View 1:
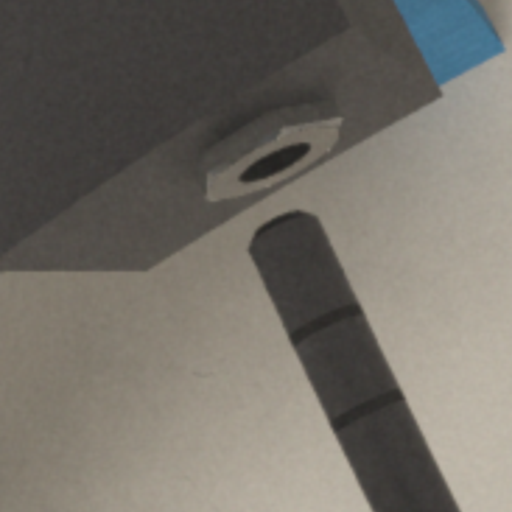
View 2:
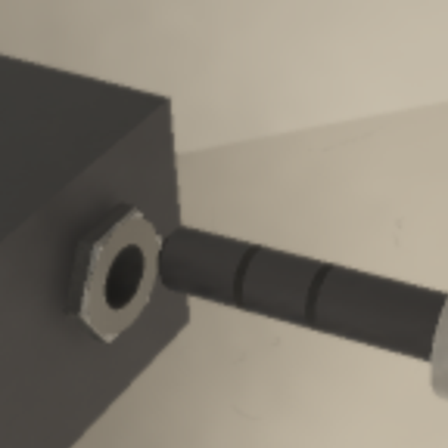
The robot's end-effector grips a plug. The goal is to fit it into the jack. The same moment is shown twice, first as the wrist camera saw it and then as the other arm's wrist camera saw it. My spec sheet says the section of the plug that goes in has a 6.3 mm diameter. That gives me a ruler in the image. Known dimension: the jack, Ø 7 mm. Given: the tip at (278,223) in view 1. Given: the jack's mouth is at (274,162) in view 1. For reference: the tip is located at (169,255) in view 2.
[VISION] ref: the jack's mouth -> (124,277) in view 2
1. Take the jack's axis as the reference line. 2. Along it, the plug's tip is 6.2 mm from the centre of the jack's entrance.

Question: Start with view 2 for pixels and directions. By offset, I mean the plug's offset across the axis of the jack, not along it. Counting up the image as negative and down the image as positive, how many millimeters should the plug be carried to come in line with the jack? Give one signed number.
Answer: +3.4 mm
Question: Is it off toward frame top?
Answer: Yes
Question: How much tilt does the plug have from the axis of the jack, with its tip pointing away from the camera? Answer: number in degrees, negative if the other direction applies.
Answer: 2
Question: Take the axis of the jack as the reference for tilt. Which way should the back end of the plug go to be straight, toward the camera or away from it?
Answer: Away from the camera, by 2°.
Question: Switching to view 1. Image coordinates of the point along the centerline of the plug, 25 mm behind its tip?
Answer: (412,502)
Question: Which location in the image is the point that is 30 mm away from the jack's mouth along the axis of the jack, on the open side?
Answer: (427,473)
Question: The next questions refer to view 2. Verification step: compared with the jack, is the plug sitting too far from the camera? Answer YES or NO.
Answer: NO
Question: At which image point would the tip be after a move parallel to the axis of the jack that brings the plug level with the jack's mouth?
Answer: (117,238)
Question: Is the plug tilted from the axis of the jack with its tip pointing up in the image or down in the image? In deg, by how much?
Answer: down, 3°
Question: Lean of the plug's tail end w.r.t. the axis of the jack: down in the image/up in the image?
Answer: up
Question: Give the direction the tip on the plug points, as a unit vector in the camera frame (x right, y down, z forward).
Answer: [-0.87, -0.24, 0.43]
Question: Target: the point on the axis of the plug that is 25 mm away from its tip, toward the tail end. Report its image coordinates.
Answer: (406,319)
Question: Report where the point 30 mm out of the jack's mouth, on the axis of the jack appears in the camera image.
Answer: (395,368)
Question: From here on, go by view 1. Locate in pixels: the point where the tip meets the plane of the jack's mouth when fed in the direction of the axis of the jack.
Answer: (247,158)
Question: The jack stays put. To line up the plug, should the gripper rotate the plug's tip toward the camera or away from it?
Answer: Rotate the tip 3° toward the camera.
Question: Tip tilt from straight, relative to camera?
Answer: 3° away from the camera.
